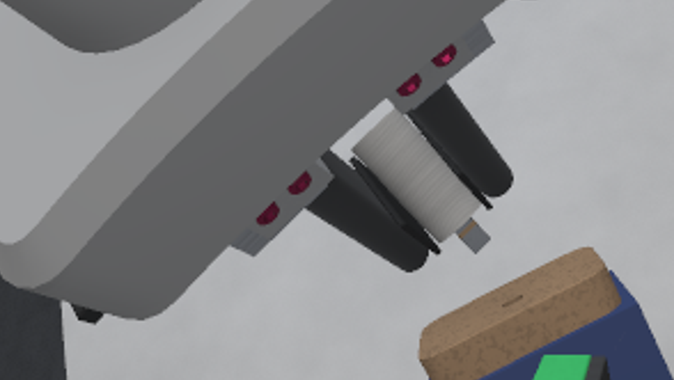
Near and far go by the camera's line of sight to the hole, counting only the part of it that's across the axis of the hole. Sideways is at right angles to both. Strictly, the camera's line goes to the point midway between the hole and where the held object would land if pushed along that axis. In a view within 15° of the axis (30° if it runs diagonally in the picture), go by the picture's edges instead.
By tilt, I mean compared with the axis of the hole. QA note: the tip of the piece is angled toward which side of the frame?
Right
